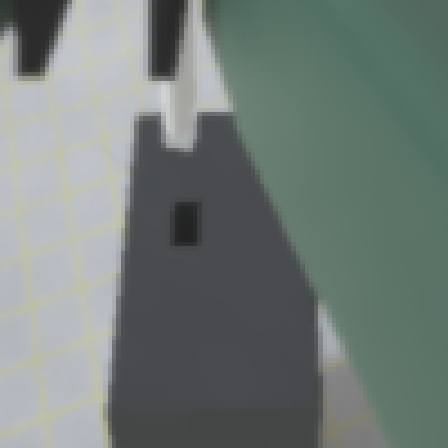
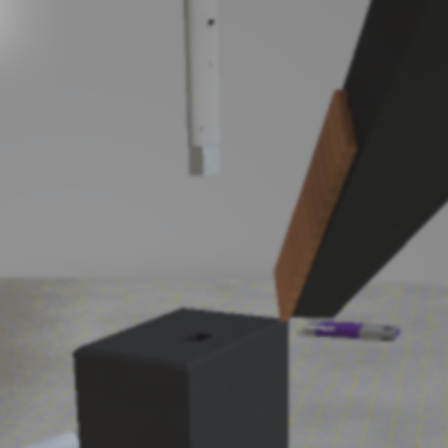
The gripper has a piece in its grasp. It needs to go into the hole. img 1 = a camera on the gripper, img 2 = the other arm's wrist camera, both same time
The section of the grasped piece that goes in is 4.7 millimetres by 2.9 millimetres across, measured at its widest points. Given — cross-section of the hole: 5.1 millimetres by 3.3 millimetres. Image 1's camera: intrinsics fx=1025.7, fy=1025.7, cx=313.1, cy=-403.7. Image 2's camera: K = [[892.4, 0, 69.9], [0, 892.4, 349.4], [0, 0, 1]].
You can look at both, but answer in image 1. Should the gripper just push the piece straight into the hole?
No. Turn the piece 2 degrees anticlockwise, as seen from its upper end. Move the piece 4.6 mm further from the camera. Then guide it straight in.
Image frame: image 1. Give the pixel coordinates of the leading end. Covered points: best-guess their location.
(181, 128)
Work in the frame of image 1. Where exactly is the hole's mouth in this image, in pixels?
(186, 223)
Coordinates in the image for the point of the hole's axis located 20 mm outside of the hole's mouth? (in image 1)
(180, 126)
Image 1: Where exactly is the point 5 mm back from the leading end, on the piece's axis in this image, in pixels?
(179, 99)
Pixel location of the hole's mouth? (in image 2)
(197, 337)
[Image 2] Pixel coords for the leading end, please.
(204, 174)
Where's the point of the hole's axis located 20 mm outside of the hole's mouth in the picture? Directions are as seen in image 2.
(194, 220)
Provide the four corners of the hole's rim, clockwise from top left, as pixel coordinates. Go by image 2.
(181, 339), (197, 333), (213, 335), (197, 342)
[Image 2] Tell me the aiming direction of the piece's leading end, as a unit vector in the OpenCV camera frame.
[0.06, 0.96, 0.26]
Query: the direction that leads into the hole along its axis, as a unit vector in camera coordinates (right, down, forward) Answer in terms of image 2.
[0.06, 0.96, 0.26]
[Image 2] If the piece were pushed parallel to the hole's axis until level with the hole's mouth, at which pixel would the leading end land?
(208, 331)
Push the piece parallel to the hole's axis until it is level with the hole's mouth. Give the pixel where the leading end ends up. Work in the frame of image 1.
(189, 263)
